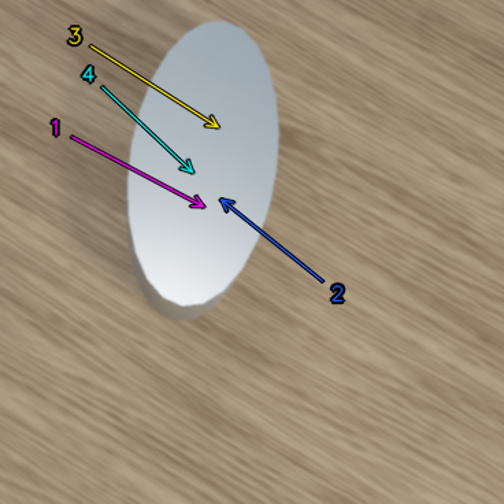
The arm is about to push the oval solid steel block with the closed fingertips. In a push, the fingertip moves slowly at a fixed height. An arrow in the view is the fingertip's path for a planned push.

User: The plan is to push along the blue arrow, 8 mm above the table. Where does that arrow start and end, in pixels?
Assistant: From (322, 281) to (221, 199)

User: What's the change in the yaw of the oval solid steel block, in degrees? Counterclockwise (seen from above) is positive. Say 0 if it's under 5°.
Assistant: 0
